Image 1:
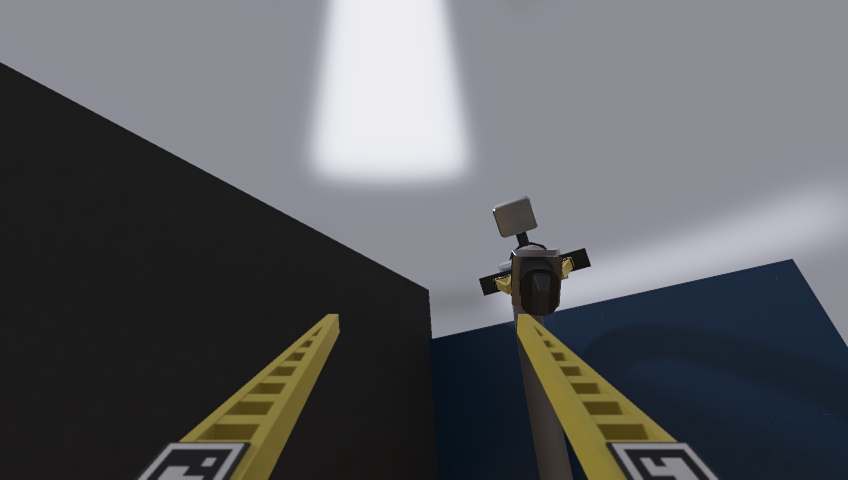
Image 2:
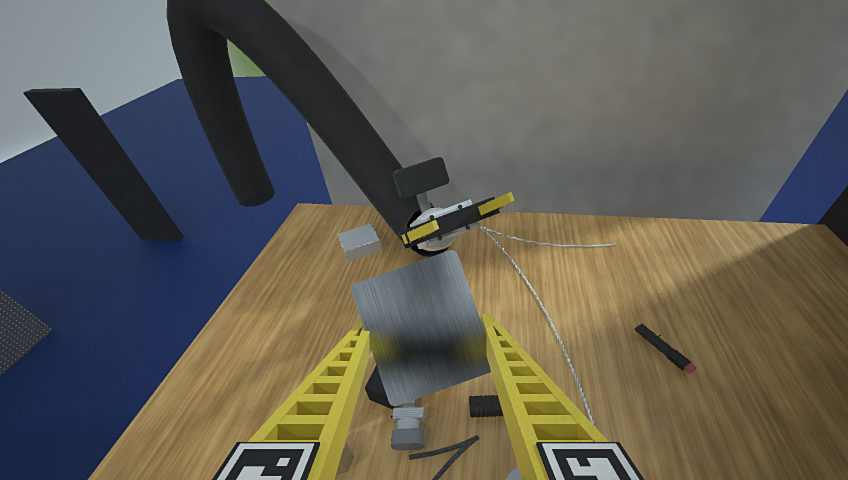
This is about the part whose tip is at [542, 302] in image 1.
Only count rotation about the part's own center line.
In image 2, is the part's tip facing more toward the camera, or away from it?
Away
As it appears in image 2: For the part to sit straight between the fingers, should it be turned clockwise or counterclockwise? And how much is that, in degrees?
Clockwise, 19°
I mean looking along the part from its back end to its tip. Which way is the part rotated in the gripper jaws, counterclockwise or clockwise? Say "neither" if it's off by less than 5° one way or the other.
Counterclockwise
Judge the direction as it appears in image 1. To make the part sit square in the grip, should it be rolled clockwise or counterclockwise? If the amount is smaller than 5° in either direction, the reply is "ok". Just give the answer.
Counterclockwise
